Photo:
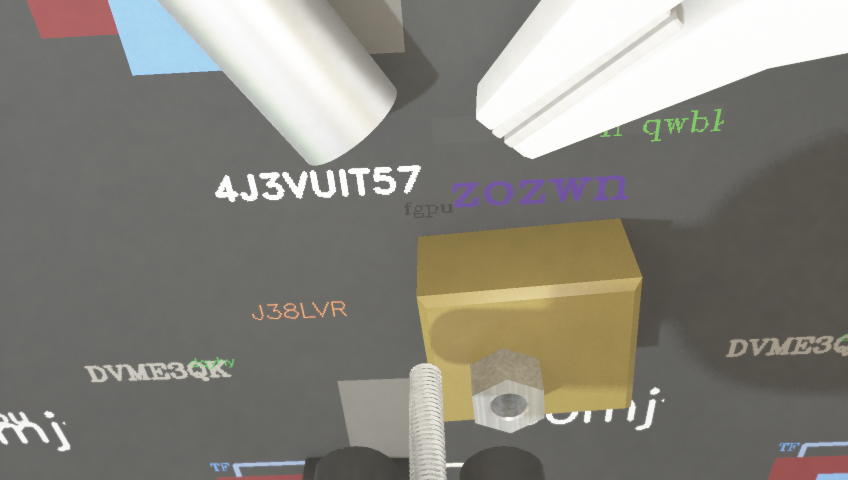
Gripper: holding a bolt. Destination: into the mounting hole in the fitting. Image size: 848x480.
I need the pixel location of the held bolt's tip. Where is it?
(425, 373)

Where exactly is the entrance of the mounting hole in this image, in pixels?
(508, 407)

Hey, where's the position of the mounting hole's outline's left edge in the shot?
(490, 408)

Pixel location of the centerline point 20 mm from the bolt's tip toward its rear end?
(427, 466)

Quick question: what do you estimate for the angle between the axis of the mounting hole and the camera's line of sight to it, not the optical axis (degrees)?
50.2°

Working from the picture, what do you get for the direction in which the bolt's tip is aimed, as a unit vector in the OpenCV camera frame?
[-0.03, -0.60, 0.80]

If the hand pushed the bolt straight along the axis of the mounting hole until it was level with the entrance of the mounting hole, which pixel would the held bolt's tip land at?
(425, 365)

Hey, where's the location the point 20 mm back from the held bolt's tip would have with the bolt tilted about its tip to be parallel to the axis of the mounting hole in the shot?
(424, 466)

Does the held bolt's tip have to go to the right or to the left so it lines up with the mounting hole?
right

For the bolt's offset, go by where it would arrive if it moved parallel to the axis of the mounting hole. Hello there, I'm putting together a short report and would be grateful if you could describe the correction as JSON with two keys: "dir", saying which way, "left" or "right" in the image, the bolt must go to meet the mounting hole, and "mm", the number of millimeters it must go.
{"dir": "right", "mm": 15.5}

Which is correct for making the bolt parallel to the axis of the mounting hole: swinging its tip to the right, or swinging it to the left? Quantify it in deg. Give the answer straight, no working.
right, 1.5°

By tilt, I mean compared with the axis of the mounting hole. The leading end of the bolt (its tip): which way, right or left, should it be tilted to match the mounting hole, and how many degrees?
Right, 1.5°

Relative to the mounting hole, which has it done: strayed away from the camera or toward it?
toward

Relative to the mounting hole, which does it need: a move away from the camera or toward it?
away
